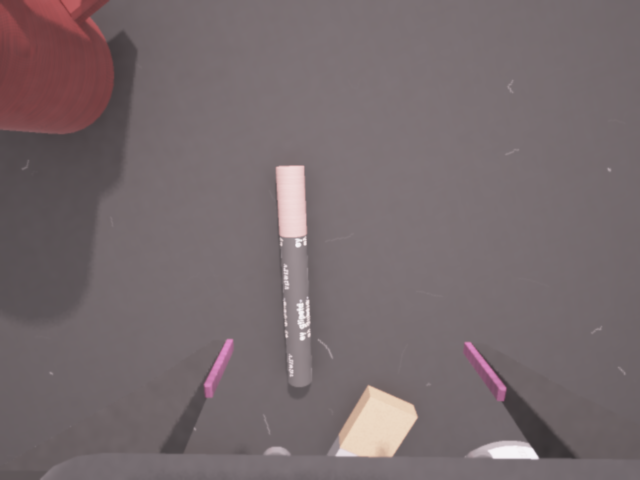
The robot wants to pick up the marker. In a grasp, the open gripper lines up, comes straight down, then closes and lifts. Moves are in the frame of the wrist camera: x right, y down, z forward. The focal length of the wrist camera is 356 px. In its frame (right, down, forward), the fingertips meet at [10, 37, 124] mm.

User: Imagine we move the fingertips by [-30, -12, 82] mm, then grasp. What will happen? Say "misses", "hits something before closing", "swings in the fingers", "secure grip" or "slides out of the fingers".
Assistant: misses

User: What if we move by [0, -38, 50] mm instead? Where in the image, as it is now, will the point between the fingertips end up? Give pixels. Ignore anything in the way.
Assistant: [340, 237]

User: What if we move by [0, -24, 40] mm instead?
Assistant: [341, 268]
